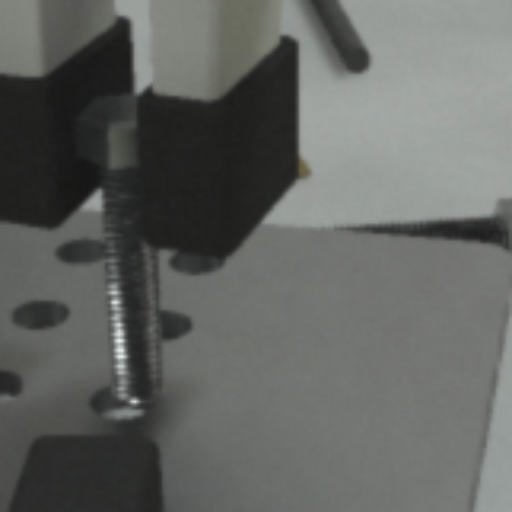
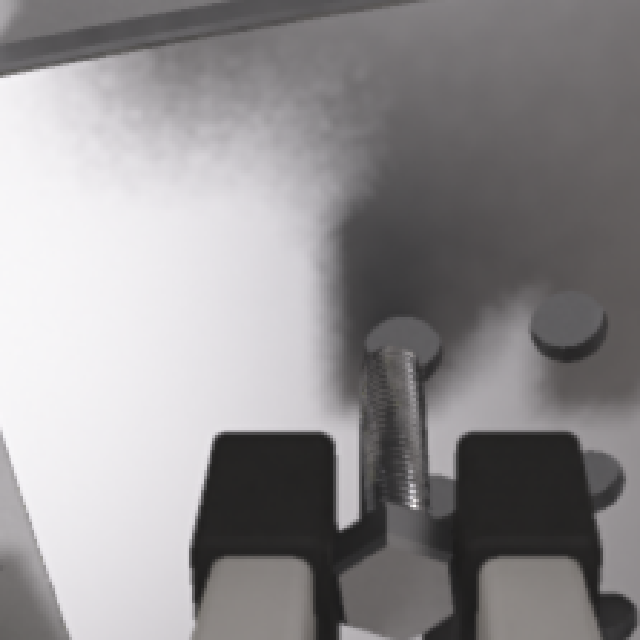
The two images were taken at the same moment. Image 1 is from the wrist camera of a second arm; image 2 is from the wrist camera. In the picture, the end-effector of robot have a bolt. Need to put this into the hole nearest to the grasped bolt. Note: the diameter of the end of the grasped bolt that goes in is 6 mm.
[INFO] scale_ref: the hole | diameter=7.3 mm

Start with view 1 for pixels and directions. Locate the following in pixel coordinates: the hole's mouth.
x=122, y=400

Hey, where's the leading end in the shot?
x=138, y=391

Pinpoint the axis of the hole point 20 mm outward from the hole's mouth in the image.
x=111, y=238

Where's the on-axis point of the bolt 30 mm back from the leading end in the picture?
x=126, y=137

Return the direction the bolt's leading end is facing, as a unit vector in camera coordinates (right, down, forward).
[-0.02, 0.88, 0.48]

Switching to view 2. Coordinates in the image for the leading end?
x=391, y=371

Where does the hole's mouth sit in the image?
x=403, y=352

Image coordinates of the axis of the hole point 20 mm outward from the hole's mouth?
x=405, y=463

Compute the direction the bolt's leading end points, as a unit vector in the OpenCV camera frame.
[-0.01, -0.51, 0.86]

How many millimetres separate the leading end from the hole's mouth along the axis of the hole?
0.3 mm

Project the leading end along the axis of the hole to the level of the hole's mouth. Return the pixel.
x=391, y=370

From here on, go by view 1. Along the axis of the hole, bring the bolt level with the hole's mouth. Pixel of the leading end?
x=138, y=394

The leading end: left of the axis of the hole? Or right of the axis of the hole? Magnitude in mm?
right, 1.8 mm

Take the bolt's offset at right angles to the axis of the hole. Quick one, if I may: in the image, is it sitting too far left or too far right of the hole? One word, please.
right

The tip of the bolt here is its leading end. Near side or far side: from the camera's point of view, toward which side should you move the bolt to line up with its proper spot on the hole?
Near side

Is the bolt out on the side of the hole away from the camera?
Yes

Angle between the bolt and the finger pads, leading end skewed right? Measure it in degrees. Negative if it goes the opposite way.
1

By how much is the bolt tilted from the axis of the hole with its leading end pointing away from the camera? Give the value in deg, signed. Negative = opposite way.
-3

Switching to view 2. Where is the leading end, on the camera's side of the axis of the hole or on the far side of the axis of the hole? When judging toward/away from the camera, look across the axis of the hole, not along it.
far side
